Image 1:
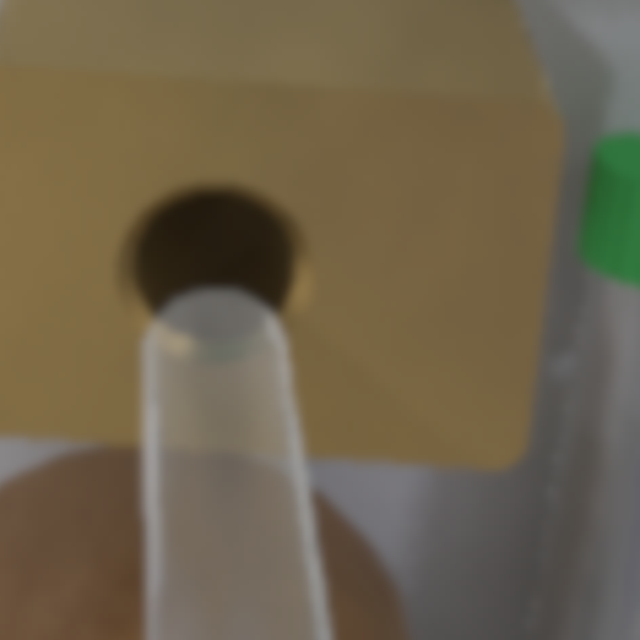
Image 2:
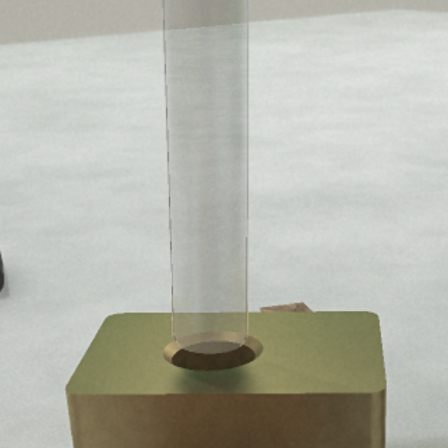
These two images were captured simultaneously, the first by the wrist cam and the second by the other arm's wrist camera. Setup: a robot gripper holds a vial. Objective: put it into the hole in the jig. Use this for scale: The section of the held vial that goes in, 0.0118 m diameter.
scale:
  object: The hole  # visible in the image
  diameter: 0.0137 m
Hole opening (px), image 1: [214, 274]
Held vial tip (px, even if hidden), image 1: [214, 350]
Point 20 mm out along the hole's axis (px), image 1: [212, 390]
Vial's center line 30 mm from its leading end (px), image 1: [230, 546]
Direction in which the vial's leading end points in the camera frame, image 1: [-0.05, -0.25, 0.97]
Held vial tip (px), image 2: [210, 340]
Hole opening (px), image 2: [213, 350]
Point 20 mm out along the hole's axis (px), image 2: [205, 231]
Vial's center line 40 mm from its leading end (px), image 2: [206, 75]
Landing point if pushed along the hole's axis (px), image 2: [211, 362]
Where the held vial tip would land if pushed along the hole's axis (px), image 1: [214, 329]
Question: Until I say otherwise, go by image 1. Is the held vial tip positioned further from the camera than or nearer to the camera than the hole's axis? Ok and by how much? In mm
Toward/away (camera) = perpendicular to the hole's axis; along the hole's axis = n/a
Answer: Further, 5 mm
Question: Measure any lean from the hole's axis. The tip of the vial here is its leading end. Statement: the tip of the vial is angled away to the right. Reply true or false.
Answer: false
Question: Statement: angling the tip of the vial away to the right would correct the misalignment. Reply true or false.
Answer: true
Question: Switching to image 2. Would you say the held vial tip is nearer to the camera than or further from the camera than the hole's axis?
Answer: Nearer
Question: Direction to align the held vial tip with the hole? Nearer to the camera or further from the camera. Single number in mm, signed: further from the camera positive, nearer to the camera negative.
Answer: 5
